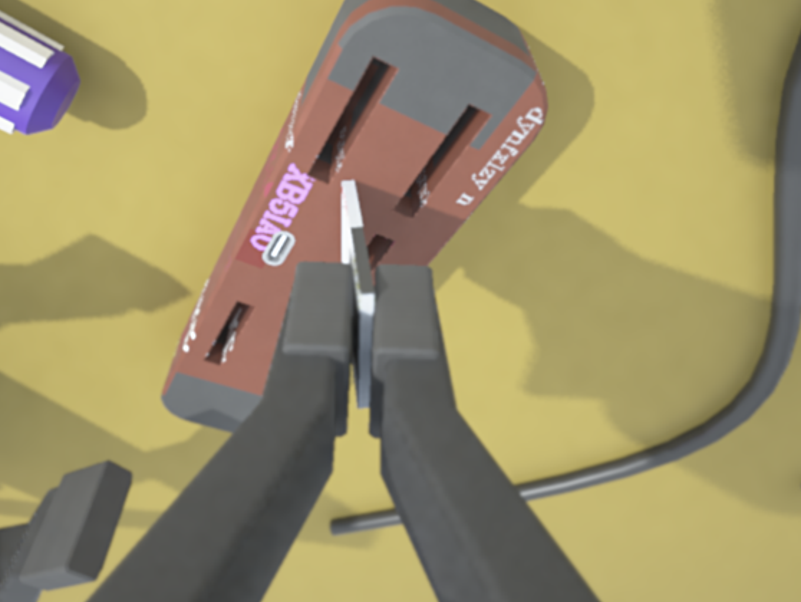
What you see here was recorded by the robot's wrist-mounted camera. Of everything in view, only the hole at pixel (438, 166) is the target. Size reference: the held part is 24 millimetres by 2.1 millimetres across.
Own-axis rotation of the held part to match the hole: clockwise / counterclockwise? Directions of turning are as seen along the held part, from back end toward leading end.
Clockwise
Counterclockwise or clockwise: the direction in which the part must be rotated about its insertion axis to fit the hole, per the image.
clockwise
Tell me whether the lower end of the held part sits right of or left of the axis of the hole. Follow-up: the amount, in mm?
17.0 mm left
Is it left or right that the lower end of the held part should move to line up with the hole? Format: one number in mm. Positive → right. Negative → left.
17.0
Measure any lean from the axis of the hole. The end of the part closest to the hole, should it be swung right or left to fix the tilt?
It should be swung right.
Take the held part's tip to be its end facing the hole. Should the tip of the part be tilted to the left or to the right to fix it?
The tip should be tilted to the right.
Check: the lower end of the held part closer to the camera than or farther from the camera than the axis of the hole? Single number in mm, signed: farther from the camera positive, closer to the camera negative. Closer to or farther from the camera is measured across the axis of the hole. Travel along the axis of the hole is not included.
14.5
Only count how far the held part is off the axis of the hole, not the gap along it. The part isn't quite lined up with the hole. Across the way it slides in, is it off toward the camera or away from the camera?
away
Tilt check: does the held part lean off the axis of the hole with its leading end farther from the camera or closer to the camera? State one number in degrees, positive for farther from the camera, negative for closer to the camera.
8
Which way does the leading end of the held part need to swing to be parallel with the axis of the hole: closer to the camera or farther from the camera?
Closer
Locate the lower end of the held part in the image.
(347, 234)
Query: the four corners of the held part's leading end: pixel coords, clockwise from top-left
(342, 180), (353, 180), (352, 282), (342, 282)
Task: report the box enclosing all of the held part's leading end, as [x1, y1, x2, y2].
[342, 180, 353, 282]
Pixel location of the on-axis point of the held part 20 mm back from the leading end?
(357, 302)
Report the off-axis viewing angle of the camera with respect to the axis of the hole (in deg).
37
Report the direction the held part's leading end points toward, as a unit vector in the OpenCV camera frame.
[-0.12, -0.55, 0.83]
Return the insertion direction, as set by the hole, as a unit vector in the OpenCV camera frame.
[0.02, -0.67, 0.75]
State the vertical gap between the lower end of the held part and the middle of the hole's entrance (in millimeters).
2.0
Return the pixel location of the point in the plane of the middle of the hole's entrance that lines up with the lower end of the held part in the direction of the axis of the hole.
(348, 227)
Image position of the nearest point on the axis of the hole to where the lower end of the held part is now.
(439, 173)
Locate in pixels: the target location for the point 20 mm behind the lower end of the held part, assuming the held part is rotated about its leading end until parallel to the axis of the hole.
(341, 315)
